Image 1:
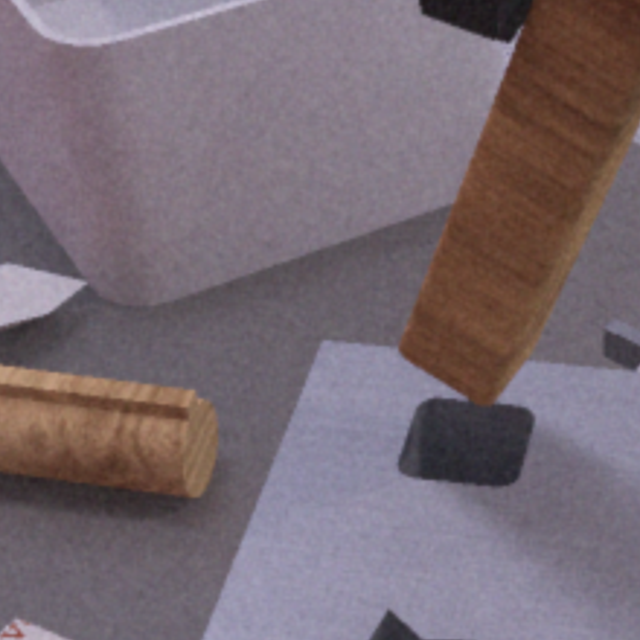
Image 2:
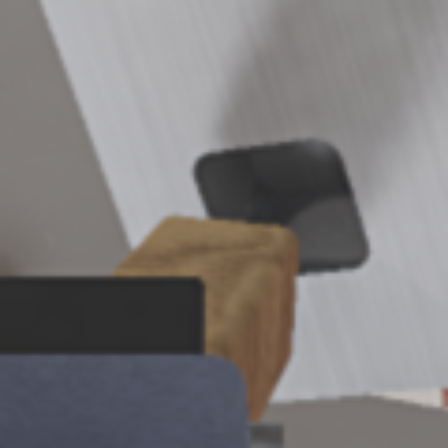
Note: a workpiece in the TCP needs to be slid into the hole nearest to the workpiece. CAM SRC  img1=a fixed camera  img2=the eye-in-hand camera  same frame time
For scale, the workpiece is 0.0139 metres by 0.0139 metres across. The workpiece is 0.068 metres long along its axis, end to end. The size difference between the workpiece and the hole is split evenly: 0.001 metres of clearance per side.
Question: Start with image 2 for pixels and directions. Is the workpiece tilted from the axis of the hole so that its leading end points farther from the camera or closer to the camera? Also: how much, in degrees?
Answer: Farther, 21°
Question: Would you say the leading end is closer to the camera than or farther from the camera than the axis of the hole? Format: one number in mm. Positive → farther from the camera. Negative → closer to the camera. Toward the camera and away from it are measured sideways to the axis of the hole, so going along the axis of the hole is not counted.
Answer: +1.9
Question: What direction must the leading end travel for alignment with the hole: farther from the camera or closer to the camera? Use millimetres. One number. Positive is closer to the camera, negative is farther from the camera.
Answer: +1.9
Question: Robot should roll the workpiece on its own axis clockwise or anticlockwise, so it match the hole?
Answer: anticlockwise
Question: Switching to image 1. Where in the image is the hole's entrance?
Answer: (467, 441)
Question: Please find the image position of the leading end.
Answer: (465, 350)
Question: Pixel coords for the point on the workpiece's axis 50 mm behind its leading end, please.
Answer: (588, 64)
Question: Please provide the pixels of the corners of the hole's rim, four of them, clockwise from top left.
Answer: (420, 395), (538, 407), (516, 489), (392, 476)
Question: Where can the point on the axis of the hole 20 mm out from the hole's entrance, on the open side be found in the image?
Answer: (458, 318)
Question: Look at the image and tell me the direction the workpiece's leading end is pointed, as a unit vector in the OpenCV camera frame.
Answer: [-0.33, 0.54, 0.78]
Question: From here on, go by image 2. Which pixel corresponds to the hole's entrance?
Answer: (281, 211)
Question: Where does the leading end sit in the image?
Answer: (224, 290)
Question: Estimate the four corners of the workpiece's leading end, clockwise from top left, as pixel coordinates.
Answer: (163, 218), (295, 232), (286, 363), (156, 347)
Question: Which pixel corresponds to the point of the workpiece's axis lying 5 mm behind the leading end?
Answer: (214, 305)
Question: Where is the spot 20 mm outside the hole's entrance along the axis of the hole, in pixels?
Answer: (238, 335)
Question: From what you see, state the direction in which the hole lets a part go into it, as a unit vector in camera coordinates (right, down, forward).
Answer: [0.25, -0.44, 0.86]
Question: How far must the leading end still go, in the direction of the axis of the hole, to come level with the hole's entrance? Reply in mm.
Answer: 12.4 mm
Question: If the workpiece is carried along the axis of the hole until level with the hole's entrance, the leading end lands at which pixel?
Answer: (252, 216)
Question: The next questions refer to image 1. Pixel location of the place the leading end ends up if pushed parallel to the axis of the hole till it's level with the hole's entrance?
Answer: (470, 424)
